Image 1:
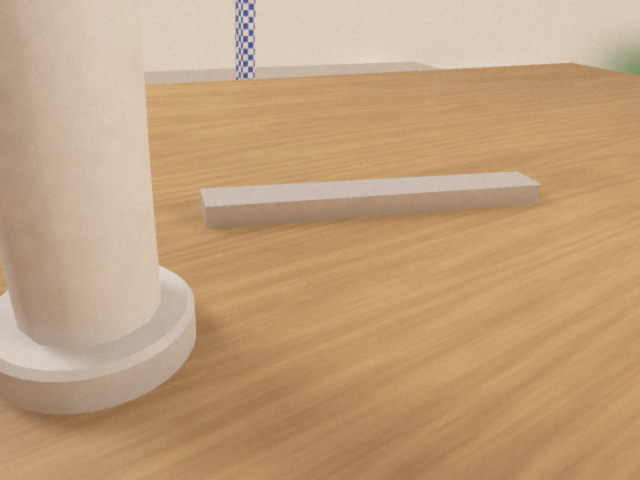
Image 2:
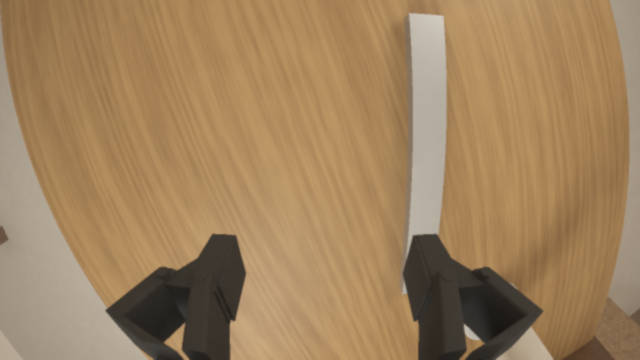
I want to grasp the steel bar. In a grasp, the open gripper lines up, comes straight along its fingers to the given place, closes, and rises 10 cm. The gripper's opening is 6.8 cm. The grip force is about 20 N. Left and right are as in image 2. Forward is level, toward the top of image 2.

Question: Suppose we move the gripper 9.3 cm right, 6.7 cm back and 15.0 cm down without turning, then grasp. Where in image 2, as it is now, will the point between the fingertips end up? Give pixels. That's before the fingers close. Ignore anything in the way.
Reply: (418, 231)

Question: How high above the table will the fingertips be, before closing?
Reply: 1.0 cm

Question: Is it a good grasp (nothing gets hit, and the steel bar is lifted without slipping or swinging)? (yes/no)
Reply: no
